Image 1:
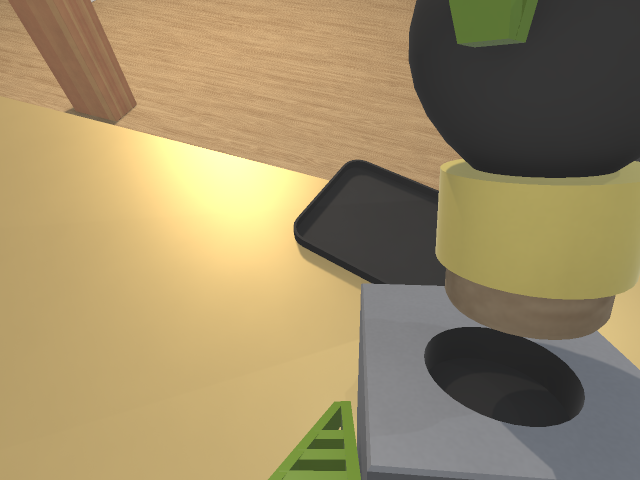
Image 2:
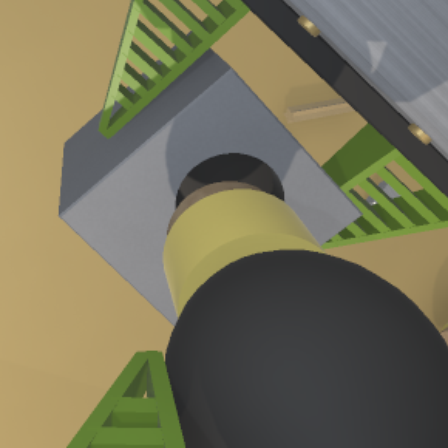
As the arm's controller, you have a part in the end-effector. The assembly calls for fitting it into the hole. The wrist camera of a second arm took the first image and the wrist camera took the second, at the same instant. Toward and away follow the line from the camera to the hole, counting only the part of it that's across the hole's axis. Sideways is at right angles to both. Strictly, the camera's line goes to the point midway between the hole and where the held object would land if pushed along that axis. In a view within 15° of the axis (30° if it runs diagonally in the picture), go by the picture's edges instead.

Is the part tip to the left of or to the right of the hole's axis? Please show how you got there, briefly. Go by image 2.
Tip at (223, 231), hole at (229, 203)
Gap along the axis ≈ 11.4 mm
Pushed straight in, it lands at (210, 204)
Its miss has a component of 17.2 px left
Scale that way ≈ 4.54 px/mm
Offset = 17.2 / 4.54 = 3.8 mm
So: Left
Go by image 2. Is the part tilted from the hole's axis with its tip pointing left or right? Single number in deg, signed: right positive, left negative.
-1
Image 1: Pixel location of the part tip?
(519, 299)
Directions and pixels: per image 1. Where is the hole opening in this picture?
(498, 367)
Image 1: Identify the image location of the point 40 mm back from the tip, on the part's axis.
(560, 23)
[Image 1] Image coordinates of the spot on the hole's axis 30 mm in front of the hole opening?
(532, 193)
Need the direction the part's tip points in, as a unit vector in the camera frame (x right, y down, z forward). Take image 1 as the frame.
[0.06, 0.94, 0.34]
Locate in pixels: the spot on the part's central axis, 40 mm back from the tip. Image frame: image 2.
(306, 398)
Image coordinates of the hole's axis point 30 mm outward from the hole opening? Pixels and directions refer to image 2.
(275, 288)
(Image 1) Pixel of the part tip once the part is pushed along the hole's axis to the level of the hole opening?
(507, 356)
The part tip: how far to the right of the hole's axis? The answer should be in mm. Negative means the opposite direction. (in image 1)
+1.1
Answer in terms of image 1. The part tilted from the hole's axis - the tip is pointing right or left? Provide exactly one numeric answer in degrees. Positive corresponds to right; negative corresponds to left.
+2
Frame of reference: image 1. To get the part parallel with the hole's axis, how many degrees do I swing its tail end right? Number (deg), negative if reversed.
+2
